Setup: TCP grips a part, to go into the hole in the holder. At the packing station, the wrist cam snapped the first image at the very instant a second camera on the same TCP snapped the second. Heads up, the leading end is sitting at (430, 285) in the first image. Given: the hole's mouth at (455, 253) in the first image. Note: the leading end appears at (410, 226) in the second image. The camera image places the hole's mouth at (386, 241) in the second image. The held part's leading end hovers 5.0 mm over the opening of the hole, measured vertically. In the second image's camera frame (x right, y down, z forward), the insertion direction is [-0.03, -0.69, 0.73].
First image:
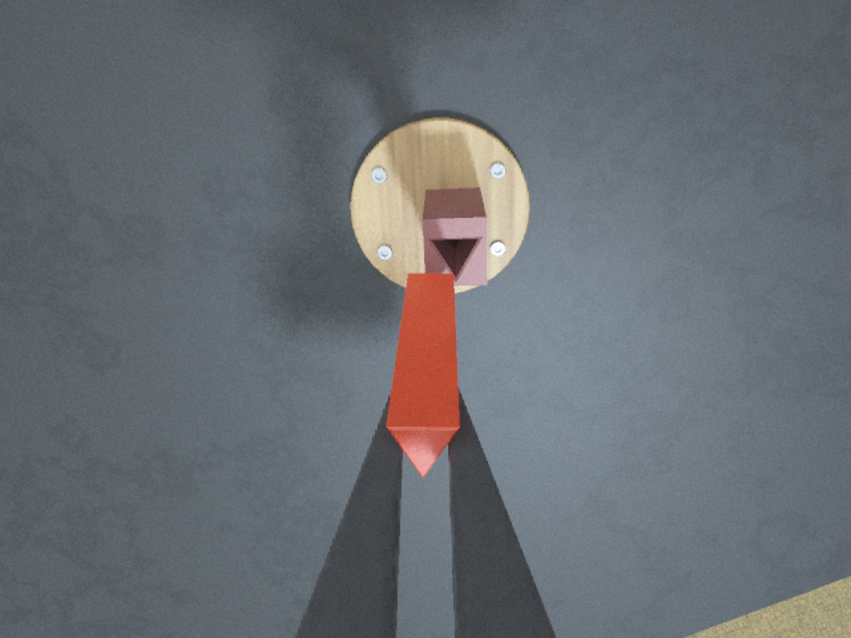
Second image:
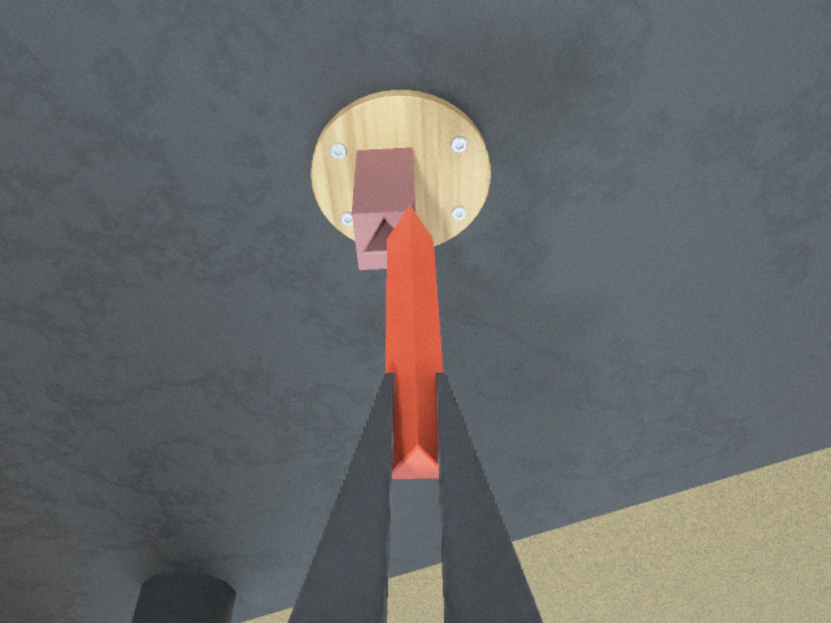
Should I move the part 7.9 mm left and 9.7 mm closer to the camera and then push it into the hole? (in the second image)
Not yet. That move goes the wrong way. Twist the part 3° counterclockwise, as seen from its tail end. Shift the part 7.9 mm left and 9.7 mm farther from the camera. Then slide it straight in.
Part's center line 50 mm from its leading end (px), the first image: (427, 355)
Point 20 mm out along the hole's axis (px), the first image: (456, 274)
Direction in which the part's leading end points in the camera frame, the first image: [0.03, -0.41, 0.91]
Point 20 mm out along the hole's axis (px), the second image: (385, 279)
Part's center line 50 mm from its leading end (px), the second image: (413, 337)
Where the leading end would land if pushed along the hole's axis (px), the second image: (409, 217)
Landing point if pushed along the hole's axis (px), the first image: (431, 279)
